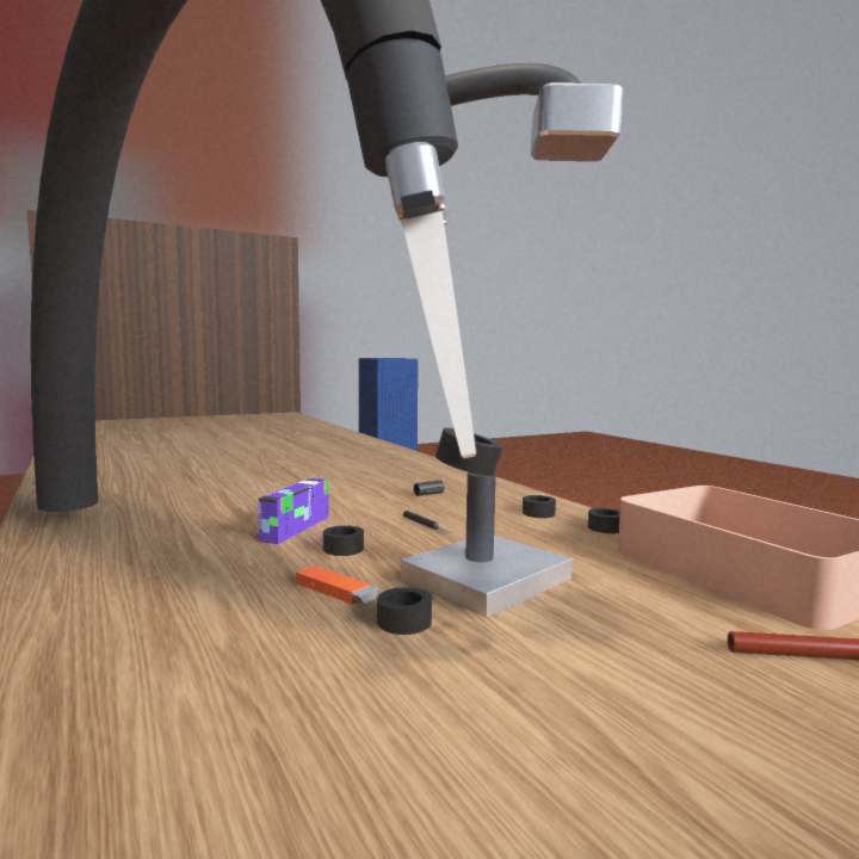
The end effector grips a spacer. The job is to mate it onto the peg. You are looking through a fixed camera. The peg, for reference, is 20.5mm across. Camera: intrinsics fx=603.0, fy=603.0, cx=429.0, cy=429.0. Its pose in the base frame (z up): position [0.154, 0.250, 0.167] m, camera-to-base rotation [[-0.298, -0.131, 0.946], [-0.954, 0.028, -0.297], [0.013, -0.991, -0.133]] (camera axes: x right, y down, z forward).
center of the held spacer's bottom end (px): [464, 464]
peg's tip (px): [481, 473]
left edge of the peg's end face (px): [467, 473]
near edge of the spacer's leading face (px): [464, 471]
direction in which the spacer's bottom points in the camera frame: [-0.28, 0.95, 0.16]
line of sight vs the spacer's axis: 79 degrees
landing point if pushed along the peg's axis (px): [463, 512]
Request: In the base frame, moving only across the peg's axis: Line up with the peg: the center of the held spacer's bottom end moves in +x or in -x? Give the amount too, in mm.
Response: 93 mm +x
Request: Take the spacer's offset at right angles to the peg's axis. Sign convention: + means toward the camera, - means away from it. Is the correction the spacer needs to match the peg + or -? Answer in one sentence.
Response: The correction is -.
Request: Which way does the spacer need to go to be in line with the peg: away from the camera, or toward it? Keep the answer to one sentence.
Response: It needs to go away from the camera.
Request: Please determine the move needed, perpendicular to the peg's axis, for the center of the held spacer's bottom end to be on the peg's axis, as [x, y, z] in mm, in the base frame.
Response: [93.1, -48.5, 0.0]
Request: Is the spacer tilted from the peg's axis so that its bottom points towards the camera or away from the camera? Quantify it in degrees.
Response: 0 degrees
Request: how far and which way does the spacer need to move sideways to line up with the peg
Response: 10 mm right
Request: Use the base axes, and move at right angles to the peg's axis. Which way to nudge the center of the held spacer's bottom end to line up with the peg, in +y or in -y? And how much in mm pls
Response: 49 mm -y
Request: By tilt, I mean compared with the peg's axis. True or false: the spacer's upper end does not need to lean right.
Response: true
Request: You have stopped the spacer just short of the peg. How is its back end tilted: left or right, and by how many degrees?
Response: Right, 15°
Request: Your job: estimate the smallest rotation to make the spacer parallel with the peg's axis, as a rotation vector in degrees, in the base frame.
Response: [-14, 6, 0]
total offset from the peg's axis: 105 mm
